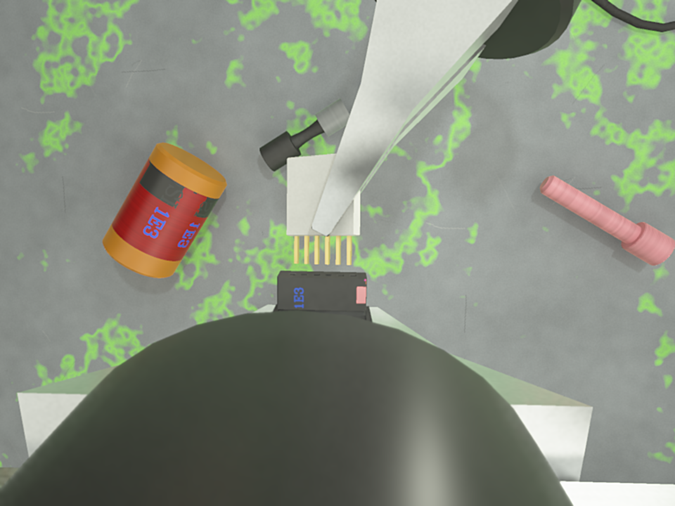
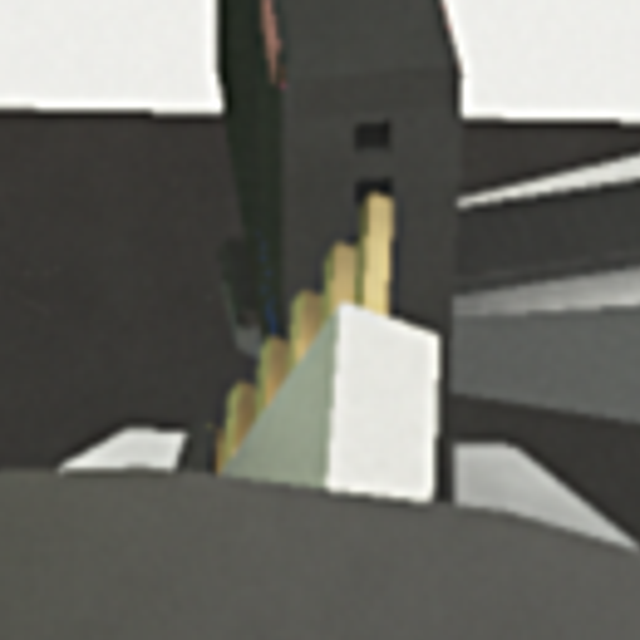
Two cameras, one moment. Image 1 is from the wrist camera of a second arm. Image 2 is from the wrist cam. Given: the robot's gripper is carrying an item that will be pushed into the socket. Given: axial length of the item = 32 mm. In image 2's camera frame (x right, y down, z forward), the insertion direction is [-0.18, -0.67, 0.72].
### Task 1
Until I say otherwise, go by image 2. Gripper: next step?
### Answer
Tilt the item's back end 11 deg right, pivoting on its tip. Roll it 25 deg counterclockwise, as seen from its back end. Shift the item 3.9 mm right. Then guide it straight in.
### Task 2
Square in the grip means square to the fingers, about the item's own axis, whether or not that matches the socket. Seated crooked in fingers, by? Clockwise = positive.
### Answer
+25°
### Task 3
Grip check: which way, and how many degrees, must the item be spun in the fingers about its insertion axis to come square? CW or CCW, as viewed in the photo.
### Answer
CCW 25°
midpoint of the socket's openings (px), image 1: [322, 274]
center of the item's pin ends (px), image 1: [322, 264]
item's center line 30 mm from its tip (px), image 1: [323, 163]
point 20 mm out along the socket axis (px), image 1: [323, 205]
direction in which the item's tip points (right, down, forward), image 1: [-0.01, 1.00, 0.00]
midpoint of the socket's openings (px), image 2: [369, 276]
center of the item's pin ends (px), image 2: [292, 323]
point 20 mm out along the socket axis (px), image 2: [442, 617]
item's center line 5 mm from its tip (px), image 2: [285, 406]
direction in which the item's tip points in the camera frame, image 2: [0.01, -0.68, 0.73]
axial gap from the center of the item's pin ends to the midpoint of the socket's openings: 2.2 mm
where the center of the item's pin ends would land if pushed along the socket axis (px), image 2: [286, 289]
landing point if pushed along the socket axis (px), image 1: [322, 271]
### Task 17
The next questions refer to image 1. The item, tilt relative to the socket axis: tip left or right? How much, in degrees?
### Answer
0 deg
